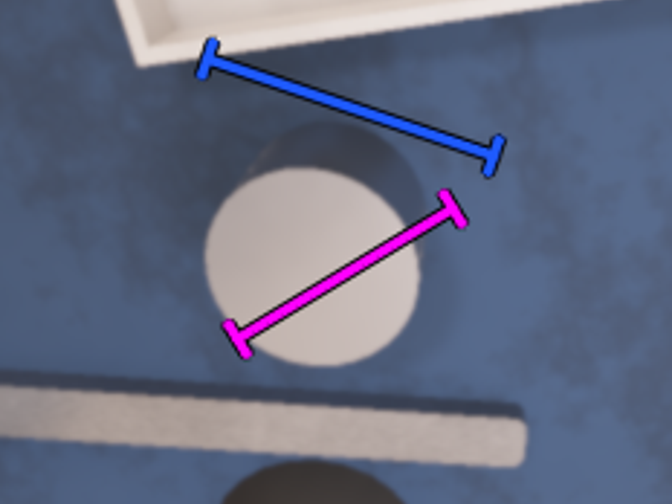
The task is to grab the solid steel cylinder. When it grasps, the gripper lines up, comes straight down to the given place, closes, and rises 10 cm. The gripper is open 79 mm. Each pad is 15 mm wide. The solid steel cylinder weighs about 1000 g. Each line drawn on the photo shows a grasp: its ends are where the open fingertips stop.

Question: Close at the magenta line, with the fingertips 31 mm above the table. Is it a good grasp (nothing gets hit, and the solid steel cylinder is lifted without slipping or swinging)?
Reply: Yes.
